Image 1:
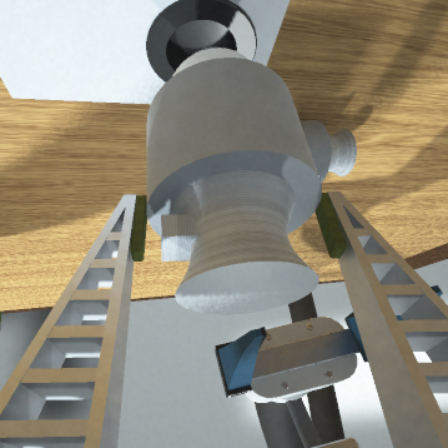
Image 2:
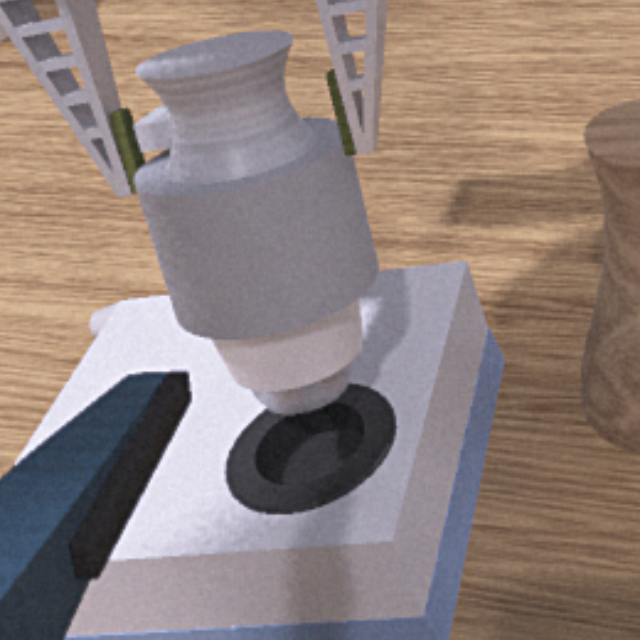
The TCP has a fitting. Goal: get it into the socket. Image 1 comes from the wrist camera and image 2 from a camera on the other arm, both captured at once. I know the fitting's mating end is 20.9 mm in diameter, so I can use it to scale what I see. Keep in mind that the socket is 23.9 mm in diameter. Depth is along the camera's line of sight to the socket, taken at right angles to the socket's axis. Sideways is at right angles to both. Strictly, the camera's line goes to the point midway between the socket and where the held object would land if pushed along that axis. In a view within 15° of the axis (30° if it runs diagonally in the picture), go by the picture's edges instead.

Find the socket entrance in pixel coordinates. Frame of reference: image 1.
(201, 52)
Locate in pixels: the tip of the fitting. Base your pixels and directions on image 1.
(211, 73)
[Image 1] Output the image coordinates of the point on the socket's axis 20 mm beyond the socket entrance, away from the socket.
(203, 100)
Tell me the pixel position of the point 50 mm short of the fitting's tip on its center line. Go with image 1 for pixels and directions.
(231, 202)
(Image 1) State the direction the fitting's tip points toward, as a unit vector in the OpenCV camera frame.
[-0.06, -0.85, 0.52]
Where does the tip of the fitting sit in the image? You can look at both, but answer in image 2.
(306, 390)
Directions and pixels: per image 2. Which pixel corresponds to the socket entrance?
(309, 442)
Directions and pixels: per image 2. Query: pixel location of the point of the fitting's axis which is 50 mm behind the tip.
(246, 167)
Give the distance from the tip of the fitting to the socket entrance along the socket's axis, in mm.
12 mm
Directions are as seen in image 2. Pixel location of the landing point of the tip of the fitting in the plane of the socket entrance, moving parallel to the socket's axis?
(324, 431)
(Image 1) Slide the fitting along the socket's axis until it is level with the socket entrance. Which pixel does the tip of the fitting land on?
(209, 46)
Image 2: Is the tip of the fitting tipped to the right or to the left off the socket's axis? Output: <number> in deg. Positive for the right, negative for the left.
-7
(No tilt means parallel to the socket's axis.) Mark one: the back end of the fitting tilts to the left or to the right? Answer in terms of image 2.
right
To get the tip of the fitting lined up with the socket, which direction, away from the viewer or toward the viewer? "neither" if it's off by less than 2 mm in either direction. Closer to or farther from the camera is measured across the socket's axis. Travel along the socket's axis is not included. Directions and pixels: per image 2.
neither
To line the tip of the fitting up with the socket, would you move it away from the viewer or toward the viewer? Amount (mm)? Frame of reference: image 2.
toward, 1 mm
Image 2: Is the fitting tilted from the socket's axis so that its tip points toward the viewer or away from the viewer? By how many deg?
toward, 8°
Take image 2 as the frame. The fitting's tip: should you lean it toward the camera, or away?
away
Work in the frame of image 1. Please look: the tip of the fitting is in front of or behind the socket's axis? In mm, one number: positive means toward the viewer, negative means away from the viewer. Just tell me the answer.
+2
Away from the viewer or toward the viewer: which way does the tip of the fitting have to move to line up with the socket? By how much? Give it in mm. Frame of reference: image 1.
away, 2 mm
